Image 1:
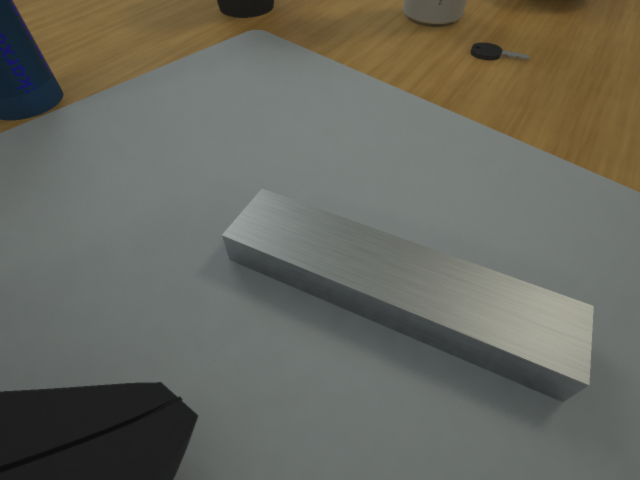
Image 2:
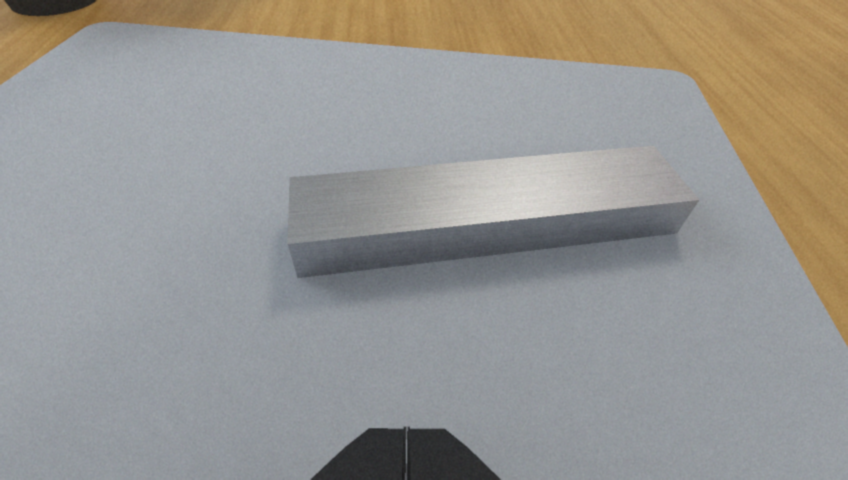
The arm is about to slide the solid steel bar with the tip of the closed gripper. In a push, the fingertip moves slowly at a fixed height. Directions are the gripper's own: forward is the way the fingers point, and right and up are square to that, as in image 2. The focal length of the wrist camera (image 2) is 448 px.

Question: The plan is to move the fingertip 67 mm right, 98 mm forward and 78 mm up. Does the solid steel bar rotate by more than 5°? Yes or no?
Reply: Yes
